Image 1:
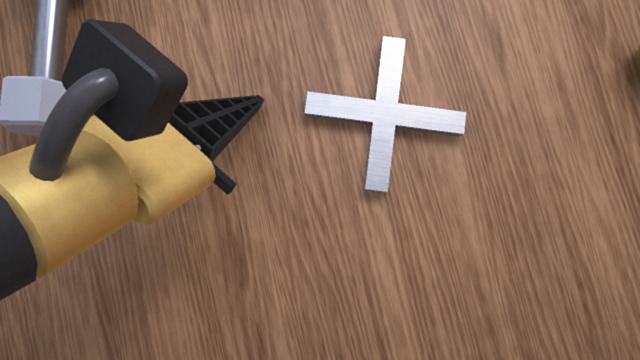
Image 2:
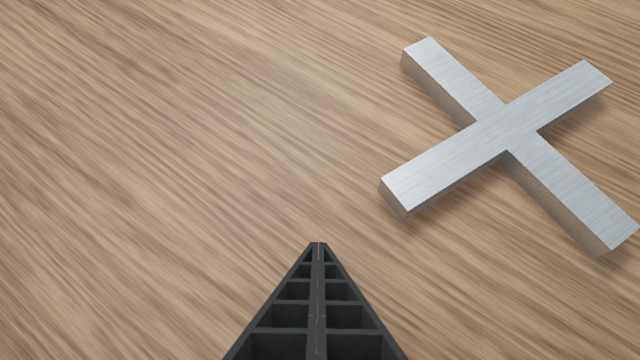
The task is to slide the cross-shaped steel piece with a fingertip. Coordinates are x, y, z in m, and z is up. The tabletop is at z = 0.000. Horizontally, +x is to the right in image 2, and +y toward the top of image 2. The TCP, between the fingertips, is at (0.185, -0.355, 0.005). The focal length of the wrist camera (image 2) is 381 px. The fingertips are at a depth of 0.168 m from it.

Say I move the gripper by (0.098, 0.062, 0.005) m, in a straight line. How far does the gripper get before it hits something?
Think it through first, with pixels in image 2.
Path of the gripper's tip: (318, 254) to (511, 134)
Height above the table: 0.005 m to 0.010 m
After 0.039 m, a finger hits the cross-shaped steel piece at (396, 198).
Answer: About 0.039 m

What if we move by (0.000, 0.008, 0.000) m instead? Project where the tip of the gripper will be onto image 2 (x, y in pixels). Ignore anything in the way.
(318, 237)
